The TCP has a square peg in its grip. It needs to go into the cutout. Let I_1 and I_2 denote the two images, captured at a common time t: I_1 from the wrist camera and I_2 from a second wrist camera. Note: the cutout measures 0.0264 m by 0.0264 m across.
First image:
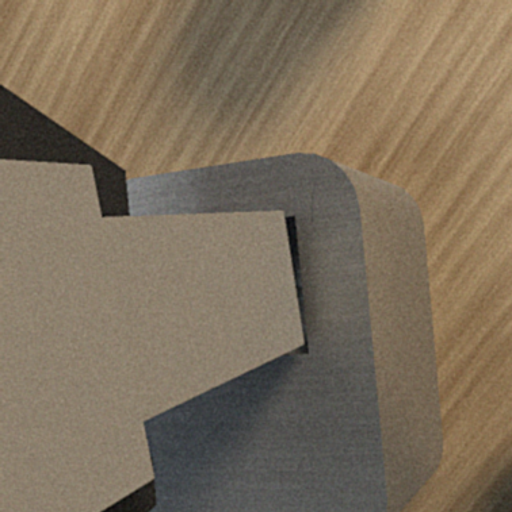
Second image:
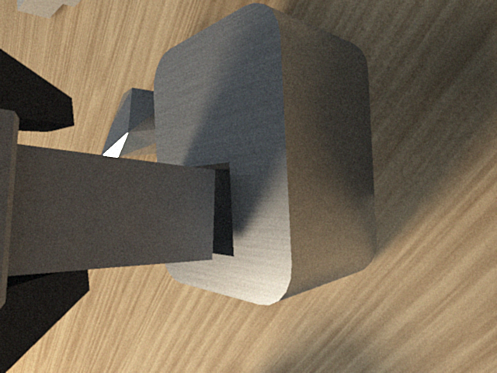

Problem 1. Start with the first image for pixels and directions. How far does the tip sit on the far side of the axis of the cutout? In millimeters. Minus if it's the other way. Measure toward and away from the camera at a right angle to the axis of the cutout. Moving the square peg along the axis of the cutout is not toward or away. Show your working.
The first image: tip at (234, 284), cutout at (241, 290)
The second image: tip at (188, 214), cutout at (203, 209)
Let g be the gap along the axis, d the offset away from the first image's camera, and s the offset downward in the first image
s ≈ -1.2 mm
In the first image it looks 1.0 mm out along the axis: 0.53 g + 0.85 d + 0.01 s = 1.0
In the second image it looks 4.6 mm out along the axis: 0.81 g - 0.59 d - 0.06 s = 4.6
Solving: g = 4.4 mm, d = -1.6 mm
Answer: -1.6
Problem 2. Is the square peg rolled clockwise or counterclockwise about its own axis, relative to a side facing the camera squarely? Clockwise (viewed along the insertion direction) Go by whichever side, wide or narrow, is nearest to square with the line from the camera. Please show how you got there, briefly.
Across its tip, its midline runs from (223, 218) to (245, 348)
Square to the camera, that would run from (217, 220) to (252, 347)
So it's rolled about 6° clockwise
Answer: clockwise
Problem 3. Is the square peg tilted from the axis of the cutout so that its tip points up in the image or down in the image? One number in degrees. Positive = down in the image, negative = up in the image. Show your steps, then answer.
Tip at (234, 284)
30 mm back along its center line: (120, 310)
If it were straight, that would be at (117, 289)
The difference has a component of 22.0 px down in the image
At about 6.95 px/mm, that's 22.0 / 6.95 = 3.2 mm
Its tail end leans asin(3.2 / 30) = 6° that way, so its tip points up in the image
Answer: -6
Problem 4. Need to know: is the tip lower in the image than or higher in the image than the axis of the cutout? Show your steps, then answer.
Tip at (234, 284), cutout at (241, 290)
Gap along the axis ≈ 4.5 mm
Pushed straight in, it lands at (247, 284)
Its miss has a component of 6.4 px up in the image
Scale that way ≈ 5.12 px/mm
Offset = 6.4 / 5.12 = 1.2 mm
Answer: higher
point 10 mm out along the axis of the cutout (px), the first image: (210, 292)
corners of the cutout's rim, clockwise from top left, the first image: (176, 230), (295, 215), (309, 353), (190, 361)
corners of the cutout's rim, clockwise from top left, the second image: (177, 168), (229, 162), (234, 256), (181, 248)
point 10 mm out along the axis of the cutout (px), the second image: (175, 211)
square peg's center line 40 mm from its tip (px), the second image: (39, 209)
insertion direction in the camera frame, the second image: [0.72, -0.03, 0.69]
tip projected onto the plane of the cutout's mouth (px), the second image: (200, 212)
